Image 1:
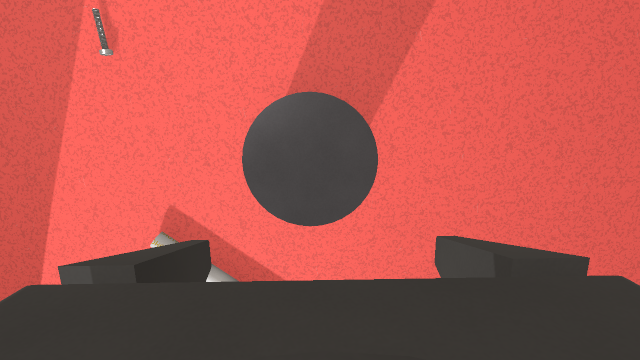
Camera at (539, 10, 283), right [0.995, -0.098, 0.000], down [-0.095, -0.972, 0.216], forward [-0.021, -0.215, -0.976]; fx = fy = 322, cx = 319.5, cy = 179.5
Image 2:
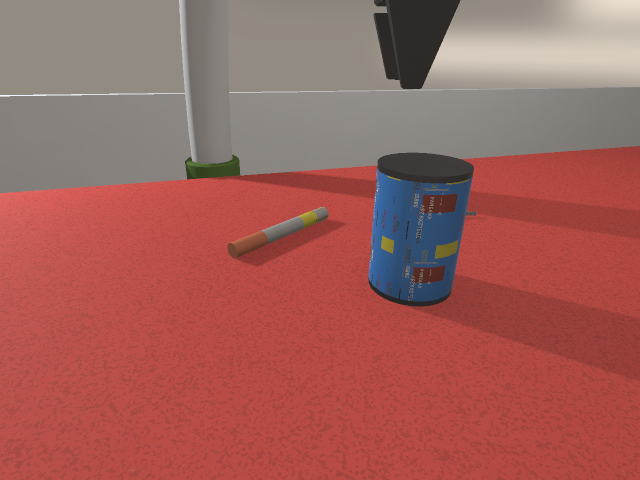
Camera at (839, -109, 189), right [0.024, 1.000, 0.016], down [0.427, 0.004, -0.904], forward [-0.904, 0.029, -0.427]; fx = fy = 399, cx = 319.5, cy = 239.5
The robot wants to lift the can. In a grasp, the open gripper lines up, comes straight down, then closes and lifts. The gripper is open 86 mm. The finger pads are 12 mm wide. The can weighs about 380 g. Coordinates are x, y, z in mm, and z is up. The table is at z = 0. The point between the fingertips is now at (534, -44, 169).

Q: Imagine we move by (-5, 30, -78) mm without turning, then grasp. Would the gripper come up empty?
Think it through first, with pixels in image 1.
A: Open fingertips: (237, 151) and (380, 149)
Their height above the table: 90 mm
Way in: clear.
The fingers overlap it by 20 mm from their tips.
Width at the pads: 73 mm
Once gripped, the pads press on it head-on.
Weight: about 380 g
Center of mass: (312, 149), 4 mm horizontally from the middle of where it's gripped
The pads can hold that.
Answer: No.
